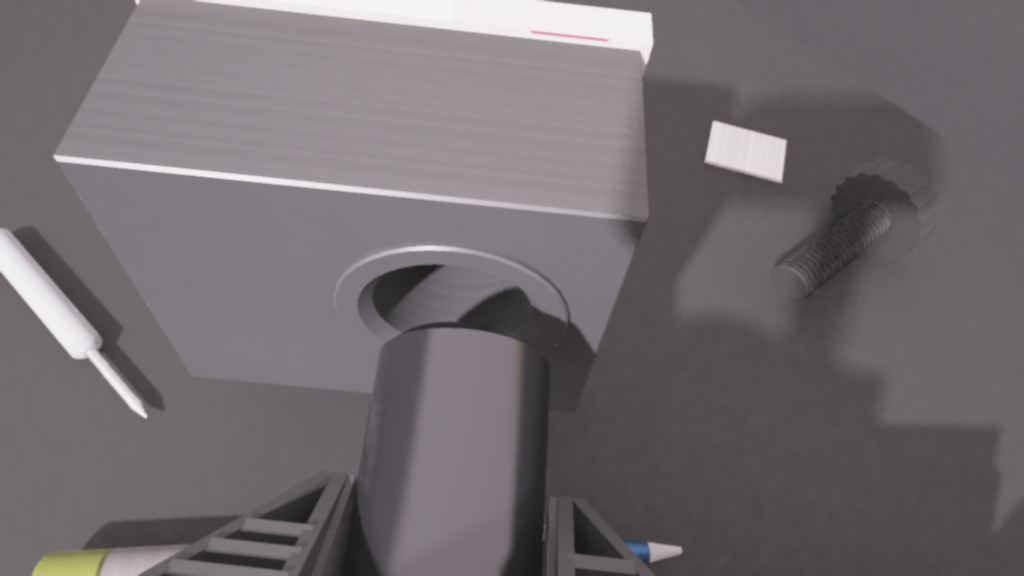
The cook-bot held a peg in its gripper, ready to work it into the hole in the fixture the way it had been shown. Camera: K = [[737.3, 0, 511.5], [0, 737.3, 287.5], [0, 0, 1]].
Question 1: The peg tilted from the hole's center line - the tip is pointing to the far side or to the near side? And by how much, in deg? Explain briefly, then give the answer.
If it were straight, the peg would be seen about 62° from end-on
It's seen about 66° from end-on
Its tail end leans 66 - 62 = 4° to the far side, so its tip points to the near side
Answer: near side, 4°

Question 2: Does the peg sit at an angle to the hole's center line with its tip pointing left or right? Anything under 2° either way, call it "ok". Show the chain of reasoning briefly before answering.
Tip at (466, 354)
20 mm back along its center line: (452, 486)
If it were straight, that would be at (451, 483)
The difference has a component of 0.9 px right
At about 7.29 px/mm, that's 0.9 / 7.29 = 0.1 mm
Its tail end leans asin(0.1 / 20) = 0° that way
Answer: ok

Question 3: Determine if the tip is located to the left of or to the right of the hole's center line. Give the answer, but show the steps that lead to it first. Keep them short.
Tip at (466, 354), hole at (450, 318)
Gap along the axis ≈ 8.9 mm
Pushed straight in, it lands at (471, 305)
Its miss has a component of 19.0 px right
Scale that way ≈ 6.24 px/mm
Offset = 19.0 / 6.24 = 3.0 mm
Answer: right

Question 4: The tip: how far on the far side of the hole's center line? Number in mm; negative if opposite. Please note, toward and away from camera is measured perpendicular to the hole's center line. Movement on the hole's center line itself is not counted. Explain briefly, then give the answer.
Tip at (466, 354), hole at (450, 318)
Gap along the axis ≈ 8.9 mm
Pushed straight in, it lands at (471, 305)
Its miss has a component of 15.7 px to the near side
Scale that way ≈ 3.22 px/mm
Offset = 15.7 / 3.22 = 4.9 mm
Answer: -4.9
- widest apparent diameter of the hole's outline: 163 px
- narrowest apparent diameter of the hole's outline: 83 px
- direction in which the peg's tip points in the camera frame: [0.07, -0.87, 0.49]
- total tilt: 4°
